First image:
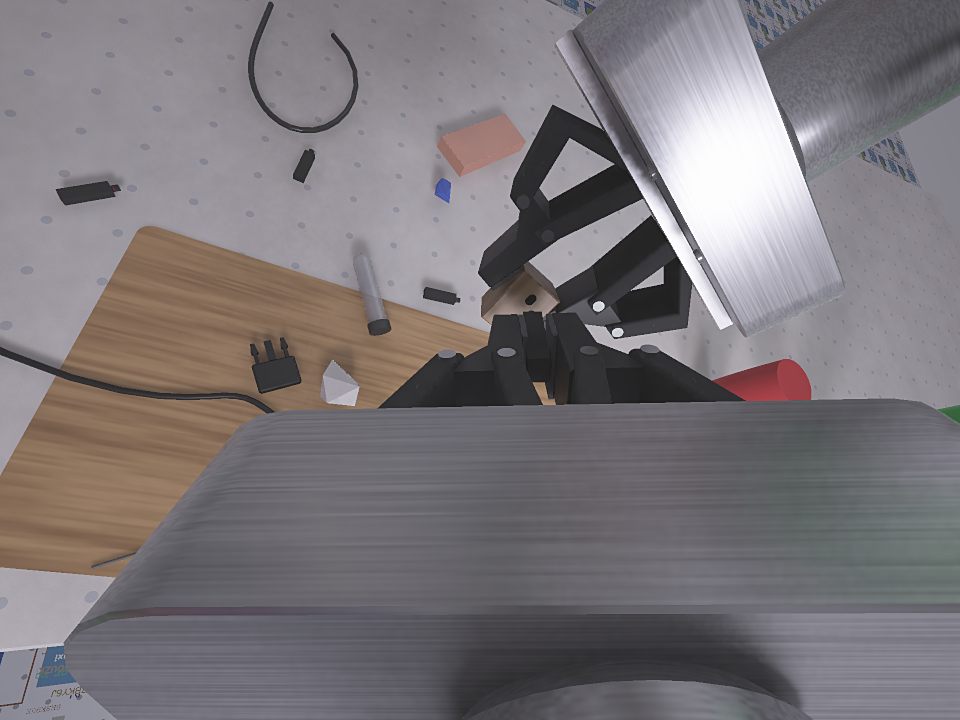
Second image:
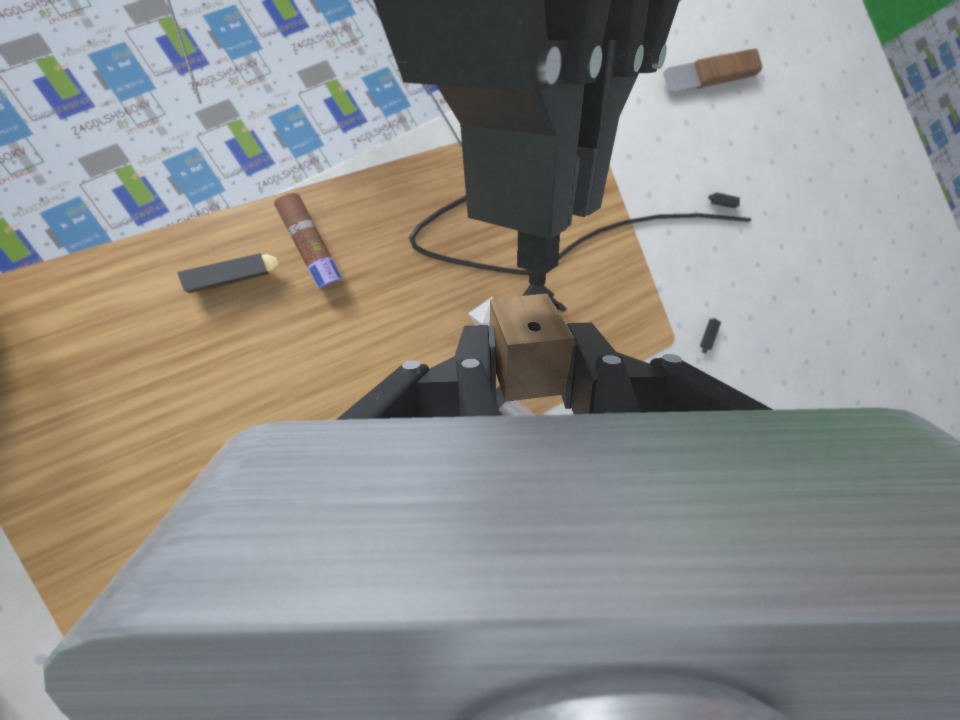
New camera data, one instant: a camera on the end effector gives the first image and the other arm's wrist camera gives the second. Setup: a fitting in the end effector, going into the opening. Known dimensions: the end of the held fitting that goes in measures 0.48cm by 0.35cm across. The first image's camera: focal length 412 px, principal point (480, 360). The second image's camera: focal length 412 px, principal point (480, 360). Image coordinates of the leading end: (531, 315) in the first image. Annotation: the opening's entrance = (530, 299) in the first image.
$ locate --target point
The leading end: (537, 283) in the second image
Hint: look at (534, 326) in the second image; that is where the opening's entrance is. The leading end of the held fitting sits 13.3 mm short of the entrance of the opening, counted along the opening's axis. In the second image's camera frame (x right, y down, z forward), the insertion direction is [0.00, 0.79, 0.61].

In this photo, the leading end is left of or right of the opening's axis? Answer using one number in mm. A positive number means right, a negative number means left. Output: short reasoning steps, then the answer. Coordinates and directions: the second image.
Leading end at (537, 283), opening at (534, 326)
Gap along the axis ≈ 13.3 mm
Pushed straight in, it lands at (533, 323)
Its miss has a component of 1.1 px left
Scale that way ≈ 3.43 px/mm
Offset = 1.1 / 3.43 = 0.3 mm
Answer: -0.3
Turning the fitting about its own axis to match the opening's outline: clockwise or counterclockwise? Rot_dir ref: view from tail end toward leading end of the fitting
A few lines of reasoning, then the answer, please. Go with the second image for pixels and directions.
Across its leading end, its midline runs from (529, 281) to (544, 284)
Matched to the opening, that would run from (534, 279) to (539, 286)
So it's rolled about 43° counterclockwise
Answer: Clockwise
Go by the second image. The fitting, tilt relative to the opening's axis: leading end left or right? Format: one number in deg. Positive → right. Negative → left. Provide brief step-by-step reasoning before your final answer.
Leading end at (537, 283)
10 mm back along its center line: (538, 247)
If it were straight, that would be at (540, 248)
The difference has a component of 2.0 px left
At about 3.86 px/mm, that's 2.0 / 3.86 = 0.5 mm
Its tail end leans asin(0.5 / 10) = 3° that way, so its leading end points right
Answer: 3
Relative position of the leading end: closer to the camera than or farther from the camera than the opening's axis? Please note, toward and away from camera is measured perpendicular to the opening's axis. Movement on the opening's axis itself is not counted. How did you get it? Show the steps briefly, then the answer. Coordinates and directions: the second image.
The second image: leading end at (537, 283), opening at (534, 326)
The first image: leading end at (531, 315), opening at (530, 299)
Let g be the gap along the axis, d the offset away from the second image's camera, and s the offset to the right in the second image
s ≈ -0.3 mm
In the second image it looks 11.9 mm out along the axis: 0.84 g + 0.54 d = 11.9
In the first image it looks -1.3 mm across the axis (right is positive): -0.97 d - 0.25 s = -1.3
Solving: g = 13.3 mm, d = 1.4 mm
Answer: Farther
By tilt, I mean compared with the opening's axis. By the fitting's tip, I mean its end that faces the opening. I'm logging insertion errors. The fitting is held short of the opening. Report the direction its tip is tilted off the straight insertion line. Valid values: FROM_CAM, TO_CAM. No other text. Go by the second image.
TO_CAM
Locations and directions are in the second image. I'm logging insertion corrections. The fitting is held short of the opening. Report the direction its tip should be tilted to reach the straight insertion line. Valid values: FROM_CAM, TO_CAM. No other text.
FROM_CAM
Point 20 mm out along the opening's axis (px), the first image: (535, 321)
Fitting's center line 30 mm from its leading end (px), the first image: (537, 362)
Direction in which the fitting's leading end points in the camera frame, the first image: [0.04, -0.57, 0.82]
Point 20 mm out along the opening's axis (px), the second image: (540, 262)
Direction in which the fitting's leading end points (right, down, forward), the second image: [0.05, 0.83, 0.56]
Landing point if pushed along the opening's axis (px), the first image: (528, 302)
